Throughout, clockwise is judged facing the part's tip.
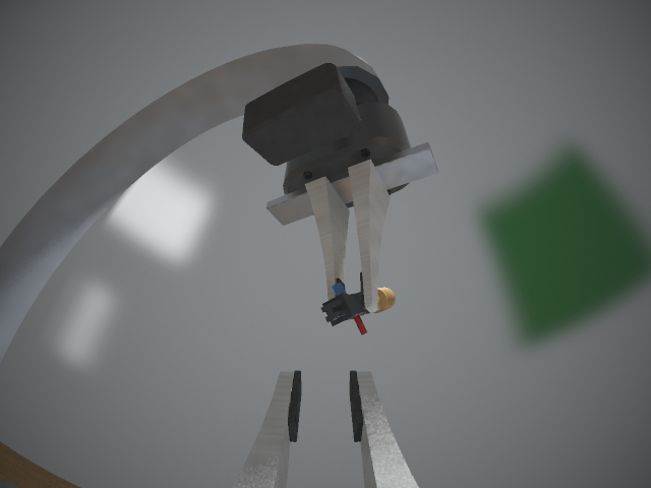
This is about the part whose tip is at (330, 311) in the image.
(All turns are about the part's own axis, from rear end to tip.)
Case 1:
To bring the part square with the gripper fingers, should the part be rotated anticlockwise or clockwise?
Clockwise
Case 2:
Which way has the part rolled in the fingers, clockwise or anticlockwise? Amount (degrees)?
Anticlockwise, 14.4°
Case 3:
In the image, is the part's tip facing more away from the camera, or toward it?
Toward
